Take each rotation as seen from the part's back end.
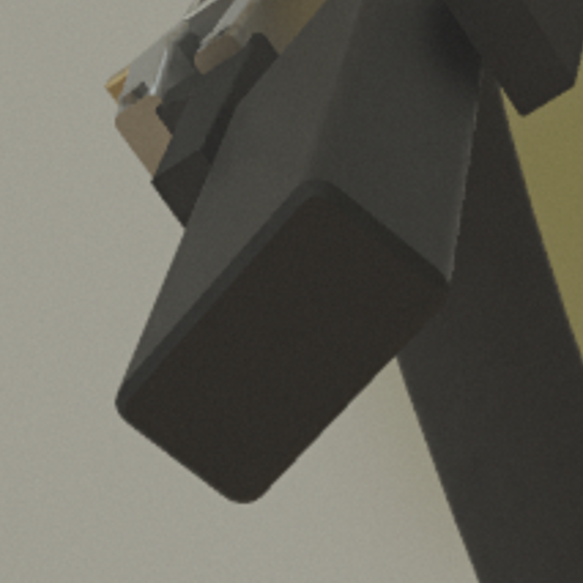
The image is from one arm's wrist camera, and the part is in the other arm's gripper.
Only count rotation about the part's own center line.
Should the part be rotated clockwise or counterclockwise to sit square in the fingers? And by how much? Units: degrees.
16 deg counterclockwise
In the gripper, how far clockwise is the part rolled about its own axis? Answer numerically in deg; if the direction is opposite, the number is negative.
+16
